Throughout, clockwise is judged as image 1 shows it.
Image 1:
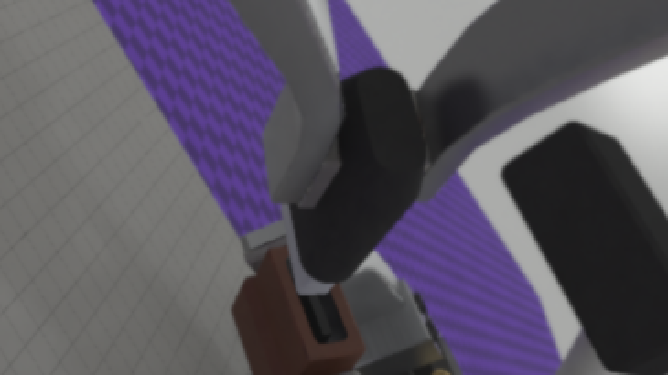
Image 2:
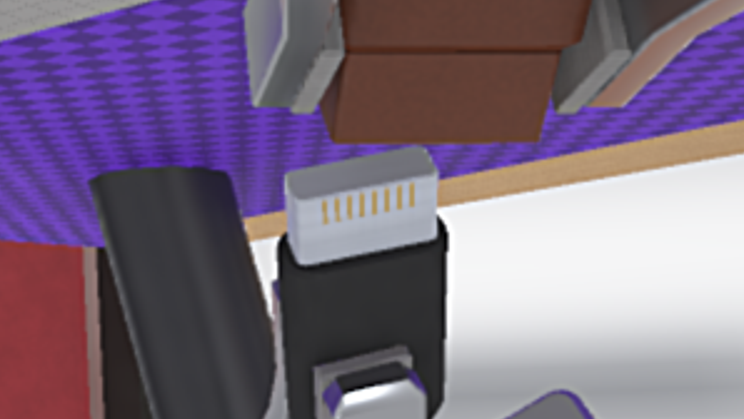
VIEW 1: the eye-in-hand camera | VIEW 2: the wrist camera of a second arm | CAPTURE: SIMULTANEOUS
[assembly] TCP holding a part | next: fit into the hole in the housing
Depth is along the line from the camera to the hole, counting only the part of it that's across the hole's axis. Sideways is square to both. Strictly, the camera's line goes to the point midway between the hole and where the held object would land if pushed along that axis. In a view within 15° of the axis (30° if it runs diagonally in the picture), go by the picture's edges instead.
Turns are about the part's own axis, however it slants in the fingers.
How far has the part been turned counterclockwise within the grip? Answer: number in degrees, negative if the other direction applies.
3
